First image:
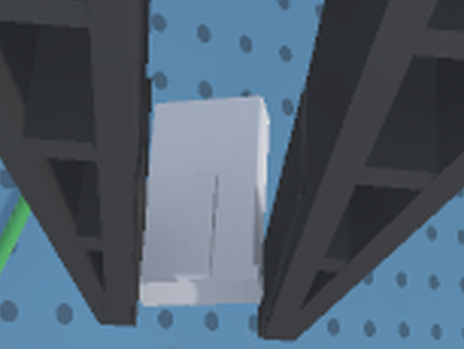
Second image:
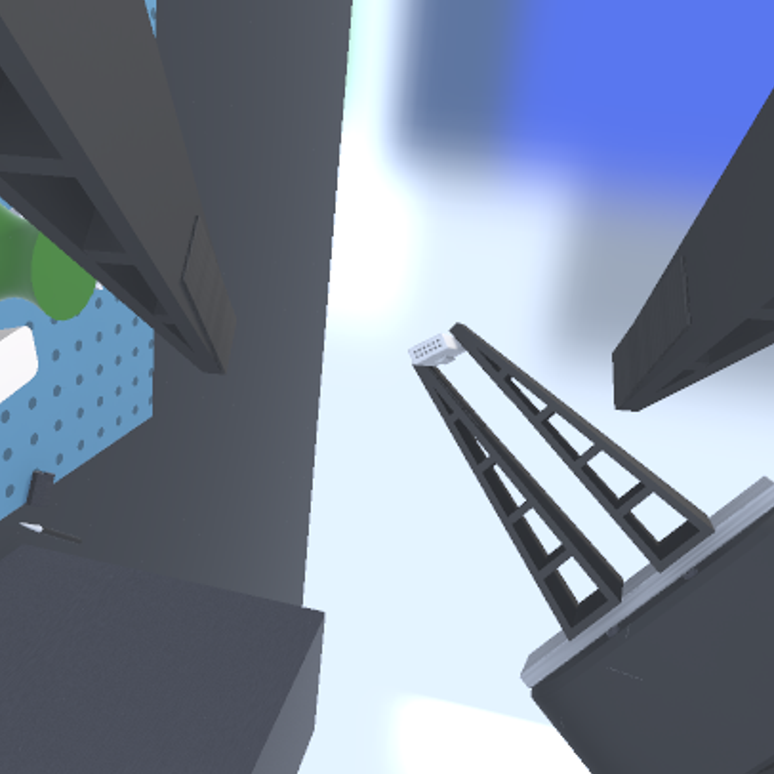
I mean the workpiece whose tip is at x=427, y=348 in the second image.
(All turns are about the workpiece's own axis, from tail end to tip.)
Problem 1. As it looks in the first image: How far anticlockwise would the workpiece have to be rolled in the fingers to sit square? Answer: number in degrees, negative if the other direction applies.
-16

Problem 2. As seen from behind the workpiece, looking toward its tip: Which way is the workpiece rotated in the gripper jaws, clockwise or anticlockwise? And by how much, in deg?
Anticlockwise, 16 degrees

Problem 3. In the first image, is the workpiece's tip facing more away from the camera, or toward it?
Away
